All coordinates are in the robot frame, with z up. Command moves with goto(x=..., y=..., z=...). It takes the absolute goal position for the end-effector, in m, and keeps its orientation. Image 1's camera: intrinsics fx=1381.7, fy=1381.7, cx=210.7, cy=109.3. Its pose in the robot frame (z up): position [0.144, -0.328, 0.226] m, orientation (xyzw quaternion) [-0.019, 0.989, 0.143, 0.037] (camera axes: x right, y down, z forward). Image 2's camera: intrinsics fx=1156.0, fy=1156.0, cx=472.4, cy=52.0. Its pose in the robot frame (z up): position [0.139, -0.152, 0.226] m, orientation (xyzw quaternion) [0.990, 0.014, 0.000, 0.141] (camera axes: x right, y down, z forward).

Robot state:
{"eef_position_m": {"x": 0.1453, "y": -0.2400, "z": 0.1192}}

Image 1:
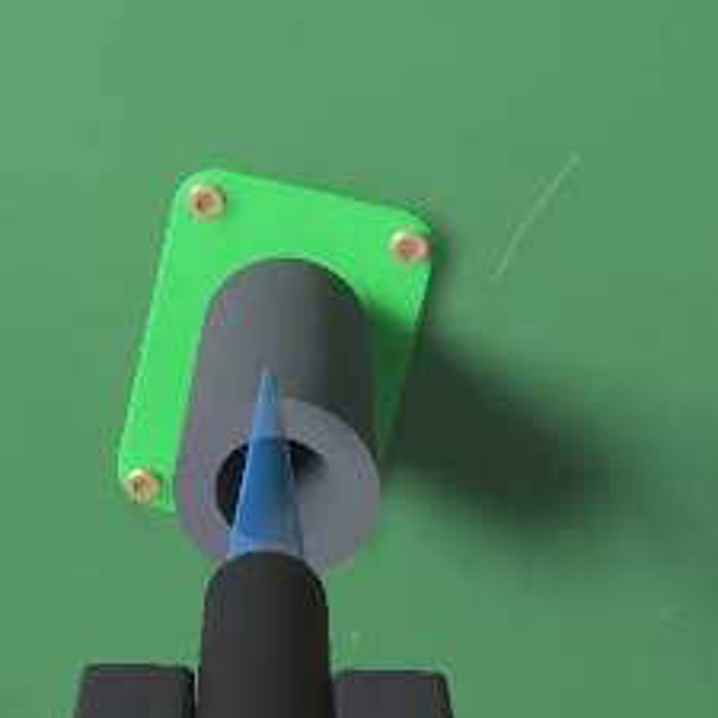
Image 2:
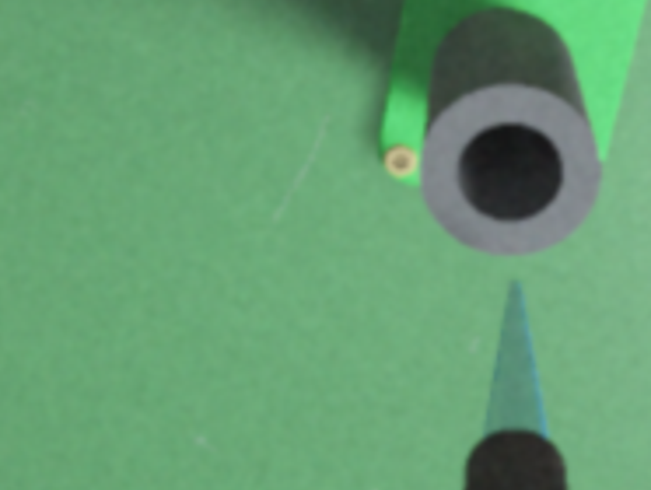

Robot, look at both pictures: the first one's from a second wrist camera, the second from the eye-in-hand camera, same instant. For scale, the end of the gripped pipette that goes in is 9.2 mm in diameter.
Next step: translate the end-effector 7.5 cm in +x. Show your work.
Now at {"x": 0.1453, "y": -0.2400, "z": 0.1192}
Move by {"x": 0.0750, "y": 0.0000, "z": 0.0000}
x: 0.1453 + 0.0750 = 0.2203
y: -0.2400 + 0.0000 = -0.2400
z: 0.1192 + 0.0000 = 0.1192
So: goto(x=0.2203, y=-0.2400, z=0.1192)
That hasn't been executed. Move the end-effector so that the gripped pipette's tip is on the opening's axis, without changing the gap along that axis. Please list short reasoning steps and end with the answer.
Now at {"x": 0.1453, "y": -0.2400, "z": 0.1192}
Move by {"x": -0.0014, "y": 0.0189, "z": 0.0000}
x: 0.1453 - 0.0014 = 0.1439
y: -0.2400 + 0.0189 = -0.2211
z: 0.1192 + 0.0000 = 0.1192
So: goto(x=0.1439, y=-0.2211, z=0.1192)
